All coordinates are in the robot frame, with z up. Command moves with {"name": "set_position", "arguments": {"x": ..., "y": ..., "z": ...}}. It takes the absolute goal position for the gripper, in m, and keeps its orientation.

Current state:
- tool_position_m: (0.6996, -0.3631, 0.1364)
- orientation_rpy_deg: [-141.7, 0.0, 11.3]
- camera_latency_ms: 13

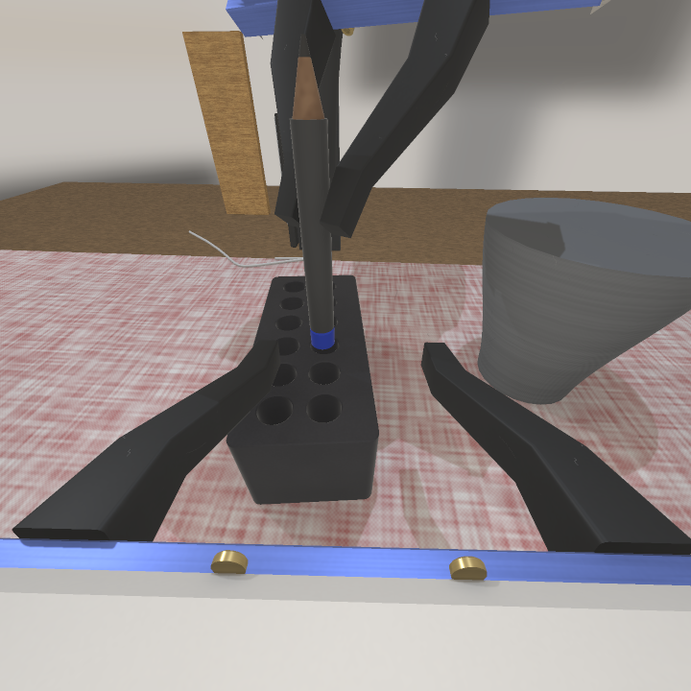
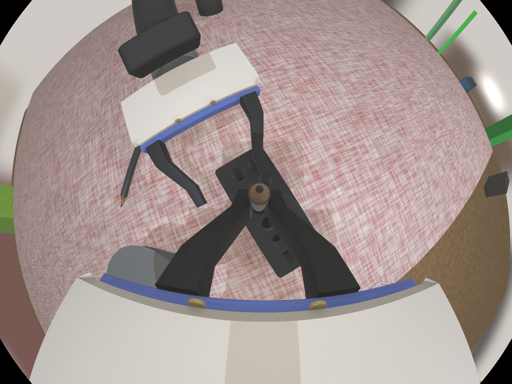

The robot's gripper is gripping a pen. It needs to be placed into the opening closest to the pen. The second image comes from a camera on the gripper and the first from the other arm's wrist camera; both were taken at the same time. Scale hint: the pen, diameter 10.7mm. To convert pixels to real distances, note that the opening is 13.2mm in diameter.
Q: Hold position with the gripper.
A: {"name": "set_position", "arguments": {"x": 0.6996, "y": -0.3631, "z": 0.1364}}
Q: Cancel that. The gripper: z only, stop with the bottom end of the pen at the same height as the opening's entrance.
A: {"name": "set_position", "arguments": {"x": 0.6996, "y": -0.3631, "z": 0.1353}}
